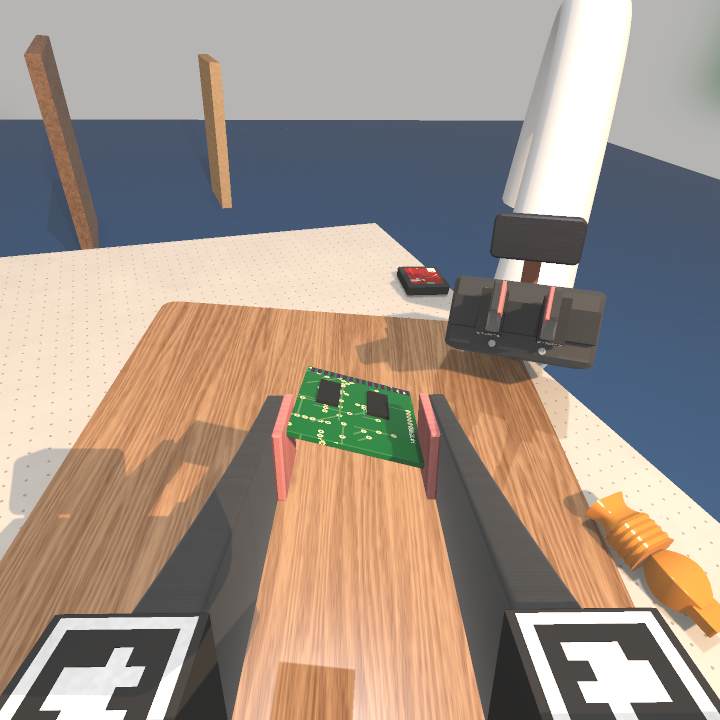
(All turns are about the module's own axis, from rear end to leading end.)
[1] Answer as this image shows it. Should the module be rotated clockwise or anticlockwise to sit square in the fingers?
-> anticlockwise
